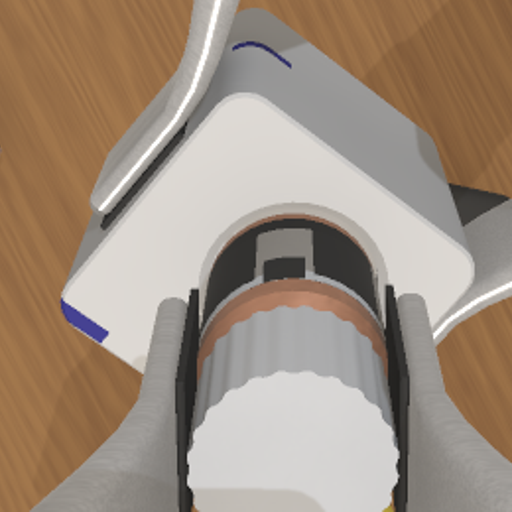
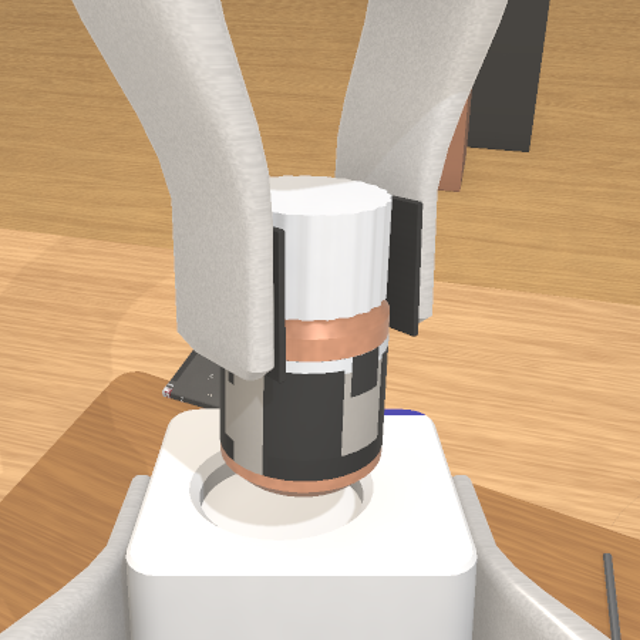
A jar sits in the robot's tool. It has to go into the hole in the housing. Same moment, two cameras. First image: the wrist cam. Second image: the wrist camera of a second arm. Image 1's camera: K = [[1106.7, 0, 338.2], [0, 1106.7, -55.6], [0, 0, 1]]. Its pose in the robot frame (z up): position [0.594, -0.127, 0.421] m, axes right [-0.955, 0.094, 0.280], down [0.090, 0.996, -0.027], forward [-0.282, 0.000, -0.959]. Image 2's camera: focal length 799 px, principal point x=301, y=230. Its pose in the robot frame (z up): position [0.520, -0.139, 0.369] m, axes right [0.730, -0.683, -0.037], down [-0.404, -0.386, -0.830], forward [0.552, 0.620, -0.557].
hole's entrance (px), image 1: x=293, y=290
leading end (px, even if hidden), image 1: x=292, y=285
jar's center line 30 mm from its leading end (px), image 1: x=293, y=432
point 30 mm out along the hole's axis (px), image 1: x=295, y=441
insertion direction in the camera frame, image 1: [-0.04, -0.21, 0.98]
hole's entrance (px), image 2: x=281, y=482
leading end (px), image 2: x=300, y=458
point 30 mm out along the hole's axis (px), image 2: x=280, y=270
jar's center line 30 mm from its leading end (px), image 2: x=306, y=237
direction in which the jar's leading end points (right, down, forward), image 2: [-0.03, 0.96, 0.28]
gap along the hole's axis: 0.0053 m
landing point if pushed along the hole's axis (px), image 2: x=300, y=494
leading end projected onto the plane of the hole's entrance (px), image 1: x=292, y=264
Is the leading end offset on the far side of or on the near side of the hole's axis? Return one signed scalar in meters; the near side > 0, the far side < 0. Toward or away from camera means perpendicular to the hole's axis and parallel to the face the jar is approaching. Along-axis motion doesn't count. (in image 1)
0.0038
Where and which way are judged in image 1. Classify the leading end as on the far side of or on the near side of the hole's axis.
near side
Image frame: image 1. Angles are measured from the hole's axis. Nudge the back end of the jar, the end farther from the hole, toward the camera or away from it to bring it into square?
Away from it
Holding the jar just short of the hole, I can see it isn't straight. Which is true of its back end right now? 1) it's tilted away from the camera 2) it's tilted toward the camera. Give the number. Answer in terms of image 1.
2
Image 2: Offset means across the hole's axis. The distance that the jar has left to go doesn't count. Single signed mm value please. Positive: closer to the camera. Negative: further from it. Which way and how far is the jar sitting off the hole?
2.8
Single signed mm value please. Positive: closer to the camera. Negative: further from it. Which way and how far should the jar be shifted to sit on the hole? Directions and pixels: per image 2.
-2.8
